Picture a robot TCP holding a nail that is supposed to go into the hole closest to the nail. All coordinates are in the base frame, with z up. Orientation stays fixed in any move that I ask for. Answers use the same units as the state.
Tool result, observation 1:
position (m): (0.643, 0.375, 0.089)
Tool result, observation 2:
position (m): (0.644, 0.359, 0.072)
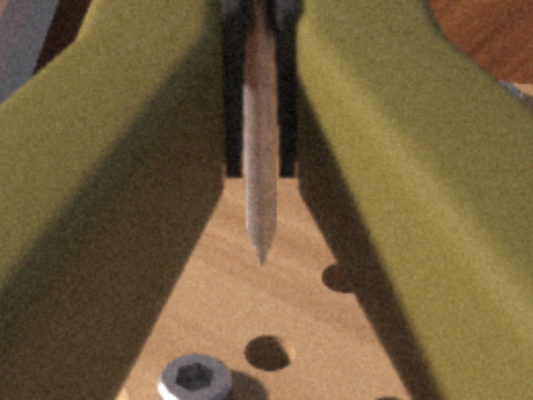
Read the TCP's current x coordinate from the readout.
0.644 m

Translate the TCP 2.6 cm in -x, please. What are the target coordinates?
(0.618, 0.359, 0.072)
